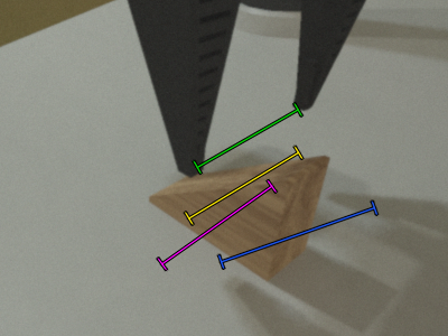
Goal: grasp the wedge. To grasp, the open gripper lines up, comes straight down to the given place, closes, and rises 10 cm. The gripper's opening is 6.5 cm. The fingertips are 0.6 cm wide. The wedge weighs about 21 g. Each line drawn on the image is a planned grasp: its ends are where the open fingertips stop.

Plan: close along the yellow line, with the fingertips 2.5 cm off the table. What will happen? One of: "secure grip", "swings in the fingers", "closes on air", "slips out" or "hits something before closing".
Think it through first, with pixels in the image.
Open fingertips: (189, 218) and (298, 152)
Way in: clear.
The fingers overlap it by 0.6 cm from their tips.
Width at the pads: 2.4 cm
Once gripped, the pads press on it head-on.
Weight: about 21 g
Center of mass: (244, 206), 0.1 cm horizontally from the middle of where it's gripped
The pads can hold that.
Answer: secure grip
